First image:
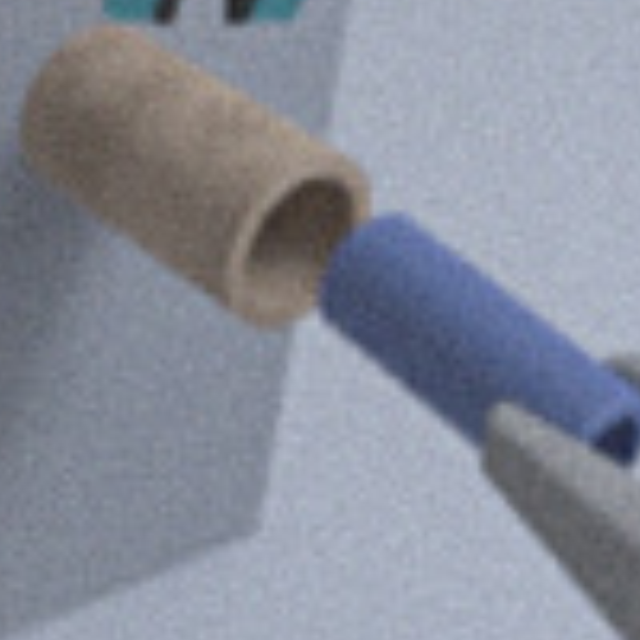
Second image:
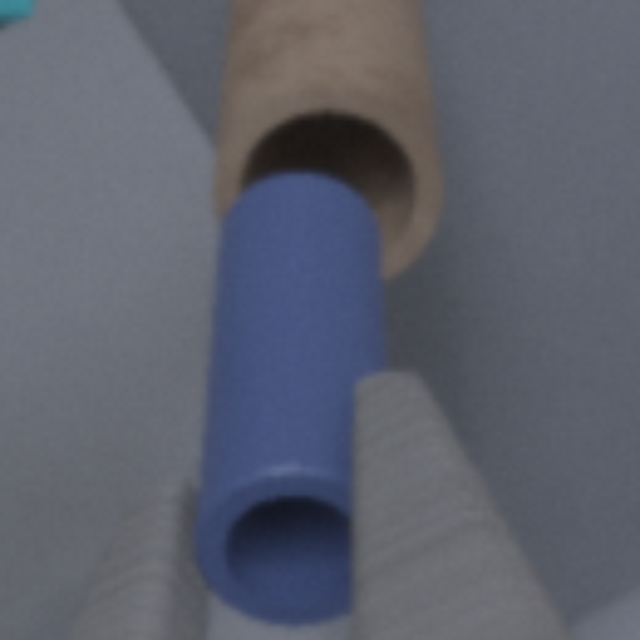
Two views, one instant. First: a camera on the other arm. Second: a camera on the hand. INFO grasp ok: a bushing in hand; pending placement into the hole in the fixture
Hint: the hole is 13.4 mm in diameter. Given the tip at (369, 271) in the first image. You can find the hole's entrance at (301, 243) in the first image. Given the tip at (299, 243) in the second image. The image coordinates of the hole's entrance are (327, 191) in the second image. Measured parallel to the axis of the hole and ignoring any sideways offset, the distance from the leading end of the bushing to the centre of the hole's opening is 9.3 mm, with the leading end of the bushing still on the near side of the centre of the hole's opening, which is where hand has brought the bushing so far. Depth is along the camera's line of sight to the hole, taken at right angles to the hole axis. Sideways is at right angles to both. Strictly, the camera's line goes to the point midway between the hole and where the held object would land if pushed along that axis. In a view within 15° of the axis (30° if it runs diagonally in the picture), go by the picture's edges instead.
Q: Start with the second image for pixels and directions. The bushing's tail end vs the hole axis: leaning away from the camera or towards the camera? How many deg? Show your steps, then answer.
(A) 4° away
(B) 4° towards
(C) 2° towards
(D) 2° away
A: If it were straight, the bushing would be seen about 32° from end-on
It's seen about 36° from end-on
Its tail end leans 36 - 32 = 4° away from the camera, so its tip points towards the camera
Answer: A
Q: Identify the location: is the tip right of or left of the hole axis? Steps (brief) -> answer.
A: Tip at (299, 243), hole at (327, 191)
Gap along the axis ≈ 9.3 mm
Pushed straight in, it lands at (300, 174)
Its miss has a component of 27.3 px left
Scale that way ≈ 13.3 px/mm
Offset = 27.3 / 13.3 = 2.1 mm
Answer: Left
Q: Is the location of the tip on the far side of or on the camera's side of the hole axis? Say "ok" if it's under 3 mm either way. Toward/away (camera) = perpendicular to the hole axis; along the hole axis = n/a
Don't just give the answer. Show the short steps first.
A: The second image: tip at (299, 243), hole at (327, 191)
The first image: tip at (369, 271), hole at (301, 243)
Let g be the gap along the axis, d the offset away from the second image's camera, and s the offset to the right in the second image
s ≈ -2.1 mm
In the second image it looks 3.5 mm out along the axis: 0.51 g + 0.86 d + 0.01 s = 3.5
In the first image it looks 6.2 mm out along the axis: 0.8 g + 0.06 d + 0.59 s = 6.2
Solving: g = 9.4 mm, d = -1.5 mm
Answer: ok
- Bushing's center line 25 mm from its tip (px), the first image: (576, 437)
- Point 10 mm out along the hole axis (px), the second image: (328, 267)
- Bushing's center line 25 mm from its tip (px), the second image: (294, 511)
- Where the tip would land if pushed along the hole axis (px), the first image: (296, 223)
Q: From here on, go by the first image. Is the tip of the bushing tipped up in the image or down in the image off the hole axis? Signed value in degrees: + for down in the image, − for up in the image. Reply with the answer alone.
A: -4
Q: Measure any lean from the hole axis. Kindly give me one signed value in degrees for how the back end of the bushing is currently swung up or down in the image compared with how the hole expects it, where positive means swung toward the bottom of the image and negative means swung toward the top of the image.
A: +4°
